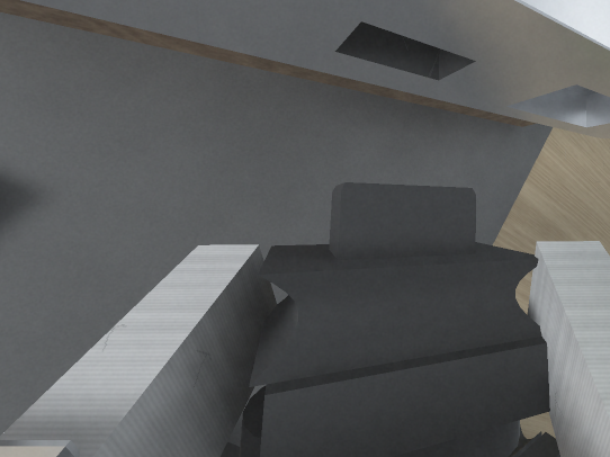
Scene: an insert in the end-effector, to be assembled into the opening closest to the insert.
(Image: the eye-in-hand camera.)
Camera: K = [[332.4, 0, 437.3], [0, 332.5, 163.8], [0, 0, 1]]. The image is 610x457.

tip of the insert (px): (403, 186)
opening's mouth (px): (407, 56)
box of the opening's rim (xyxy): [334, 21, 476, 80]
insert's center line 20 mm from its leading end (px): (399, 286)
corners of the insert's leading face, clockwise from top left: (336, 185), (345, 182), (472, 187), (444, 190)
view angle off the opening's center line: 65°
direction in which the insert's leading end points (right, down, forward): [0.02, -0.99, 0.12]

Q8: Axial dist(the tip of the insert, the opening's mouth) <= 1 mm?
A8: no
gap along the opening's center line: 28.4 mm
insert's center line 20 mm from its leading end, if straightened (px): (399, 286)
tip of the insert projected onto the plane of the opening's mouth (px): (407, 56)

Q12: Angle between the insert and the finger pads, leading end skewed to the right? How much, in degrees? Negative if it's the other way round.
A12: 2

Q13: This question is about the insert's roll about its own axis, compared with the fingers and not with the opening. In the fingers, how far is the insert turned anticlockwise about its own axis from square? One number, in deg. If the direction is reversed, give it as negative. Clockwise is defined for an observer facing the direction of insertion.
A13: -25

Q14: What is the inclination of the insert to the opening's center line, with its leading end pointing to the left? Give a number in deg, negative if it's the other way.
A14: 0

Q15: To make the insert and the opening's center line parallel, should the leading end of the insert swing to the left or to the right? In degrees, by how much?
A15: 0°

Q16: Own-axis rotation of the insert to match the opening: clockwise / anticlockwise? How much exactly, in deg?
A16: clockwise, 11°
